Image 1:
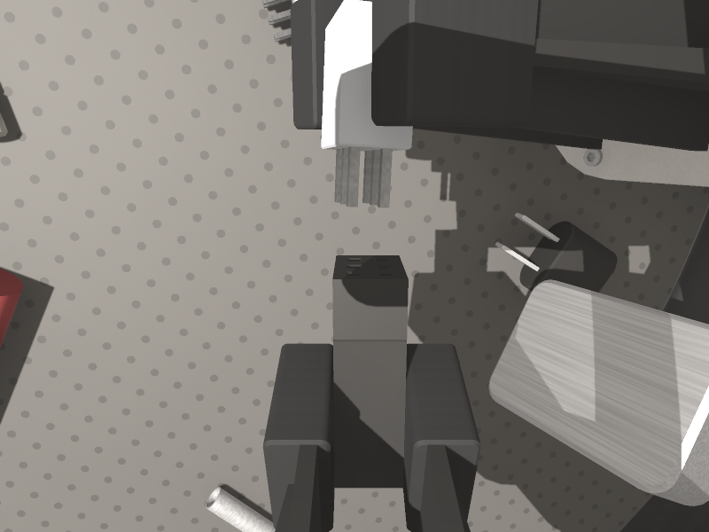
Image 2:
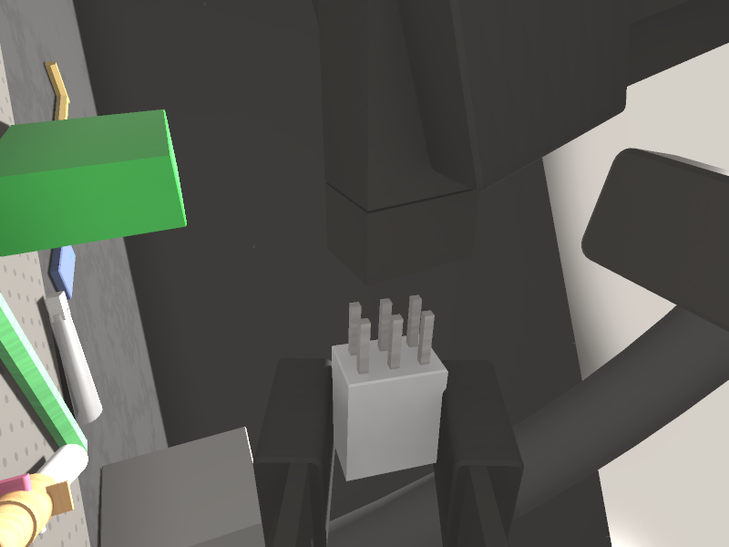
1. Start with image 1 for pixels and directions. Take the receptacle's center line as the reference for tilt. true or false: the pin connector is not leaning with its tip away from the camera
true

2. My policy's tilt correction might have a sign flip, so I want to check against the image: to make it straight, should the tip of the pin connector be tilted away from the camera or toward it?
The tip should be tilted away from the camera.

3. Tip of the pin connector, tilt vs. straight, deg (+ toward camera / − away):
3°

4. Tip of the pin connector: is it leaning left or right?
Left.

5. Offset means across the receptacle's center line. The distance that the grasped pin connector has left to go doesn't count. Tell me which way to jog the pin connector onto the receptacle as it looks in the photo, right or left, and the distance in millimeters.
Right, 1.5 millimeters
